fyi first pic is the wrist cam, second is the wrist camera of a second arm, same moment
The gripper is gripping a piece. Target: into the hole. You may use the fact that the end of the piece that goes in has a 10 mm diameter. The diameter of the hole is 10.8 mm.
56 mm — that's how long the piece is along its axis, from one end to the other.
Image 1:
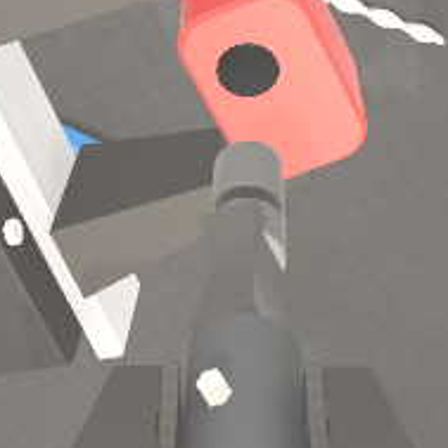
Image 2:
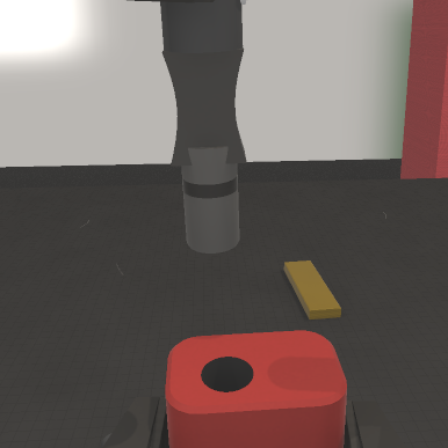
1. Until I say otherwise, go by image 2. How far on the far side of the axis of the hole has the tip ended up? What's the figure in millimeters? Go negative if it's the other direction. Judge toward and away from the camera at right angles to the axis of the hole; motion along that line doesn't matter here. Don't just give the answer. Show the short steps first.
Image 2: tip at (213, 241), hole at (227, 373)
Image 1: tip at (248, 167), hole at (247, 70)
Let g be the gap along the axis, d the offset away from image 2's camera, and s the offset to the right in image 2
s ≈ -1.9 mm
In image 2 it looks 23.4 mm out along the axis: 0.77 g + 0.63 d + 0.01 s = 23.4
In image 1 it looks -0.1 mm across the axis (right is positive): 0.92 d + 0.39 s = -0.1
Solving: g = 29.8 mm, d = 0.7 mm
Answer: +0.7

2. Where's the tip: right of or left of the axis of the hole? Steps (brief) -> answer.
Tip at (213, 241), hole at (227, 373)
Gap along the axis ≈ 29.7 mm
Pushed straight in, it lands at (217, 371)
Its miss has a component of 9.4 px left
Scale that way ≈ 4.89 px/mm
Offset = 9.4 / 4.89 = 1.9 mm
Answer: Left

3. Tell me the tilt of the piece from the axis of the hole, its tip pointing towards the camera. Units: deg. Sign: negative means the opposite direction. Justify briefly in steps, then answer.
Tip at (213, 241)
30 mm back along its center line: (205, 82)
If it were straight, that would be at (207, 81)
The difference has a component of 0.6 px closer to the camera
At about 0.96 px/mm, that's 0.6 / 0.96 = 0.6 mm
Its rear end leans asin(0.6 / 30) = 1° that way, so its tip points farther from the camera
Answer: -1

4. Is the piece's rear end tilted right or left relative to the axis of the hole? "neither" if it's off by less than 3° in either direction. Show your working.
Tip at (213, 241)
30 mm back along its center line: (205, 82)
If it were straight, that would be at (207, 81)
The difference has a component of 2.4 px left
At about 5.92 px/mm, that's 2.4 / 5.92 = 0.4 mm
Its rear end leans asin(0.4 / 30) = 1° that way, so its tip points right
Answer: neither

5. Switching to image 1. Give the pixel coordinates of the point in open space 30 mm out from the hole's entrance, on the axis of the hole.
(249, 179)

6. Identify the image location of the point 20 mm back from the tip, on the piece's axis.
(246, 262)

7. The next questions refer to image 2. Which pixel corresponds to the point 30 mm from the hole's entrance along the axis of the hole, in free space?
(223, 241)

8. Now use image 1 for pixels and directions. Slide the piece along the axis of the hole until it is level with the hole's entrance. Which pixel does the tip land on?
(246, 60)
